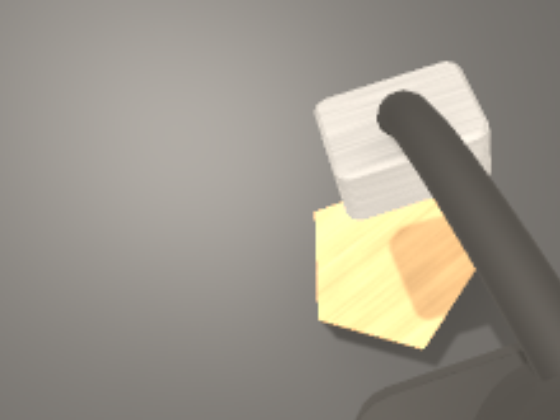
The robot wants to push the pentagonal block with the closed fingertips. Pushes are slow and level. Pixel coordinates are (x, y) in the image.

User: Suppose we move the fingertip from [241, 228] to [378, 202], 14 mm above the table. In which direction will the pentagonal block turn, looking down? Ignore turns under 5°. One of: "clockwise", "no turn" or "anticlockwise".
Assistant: clockwise
